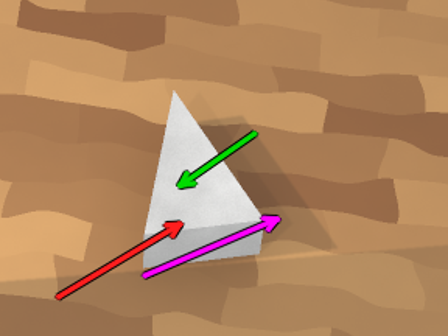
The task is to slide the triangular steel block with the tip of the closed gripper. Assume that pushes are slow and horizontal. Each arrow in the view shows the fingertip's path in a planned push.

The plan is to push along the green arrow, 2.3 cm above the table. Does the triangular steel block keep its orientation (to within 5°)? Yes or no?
No
